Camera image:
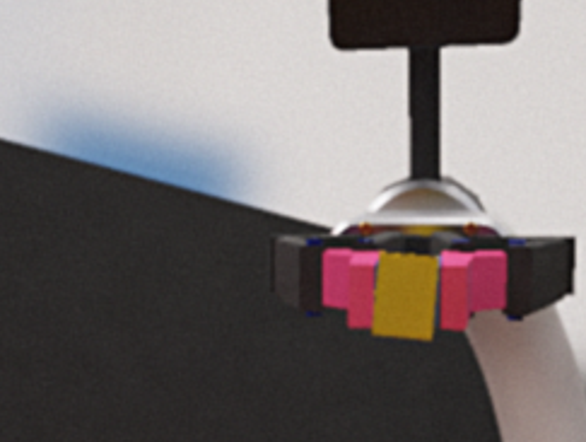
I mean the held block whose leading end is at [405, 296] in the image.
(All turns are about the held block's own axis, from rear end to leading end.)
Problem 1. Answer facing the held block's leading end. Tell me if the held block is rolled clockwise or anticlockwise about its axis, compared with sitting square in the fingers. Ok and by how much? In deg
clockwise, 4 degrees

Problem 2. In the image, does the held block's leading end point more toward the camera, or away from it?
toward

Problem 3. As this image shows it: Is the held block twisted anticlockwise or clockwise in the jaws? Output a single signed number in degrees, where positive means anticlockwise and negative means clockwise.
-4

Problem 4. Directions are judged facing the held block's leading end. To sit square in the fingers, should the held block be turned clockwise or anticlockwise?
anticlockwise
